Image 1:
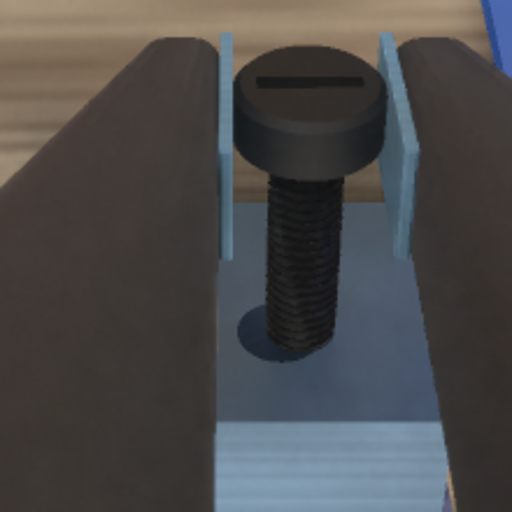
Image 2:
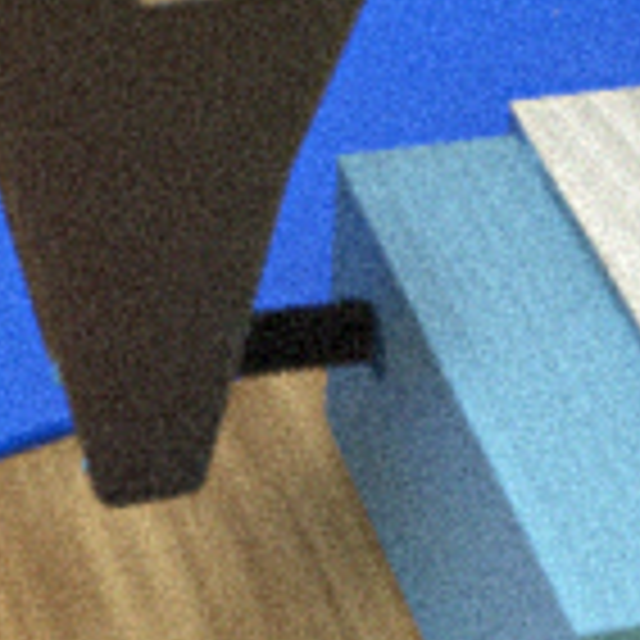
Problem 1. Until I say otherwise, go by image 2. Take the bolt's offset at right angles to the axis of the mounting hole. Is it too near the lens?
No

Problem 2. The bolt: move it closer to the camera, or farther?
Closer

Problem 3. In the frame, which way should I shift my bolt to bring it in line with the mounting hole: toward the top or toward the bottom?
bottom
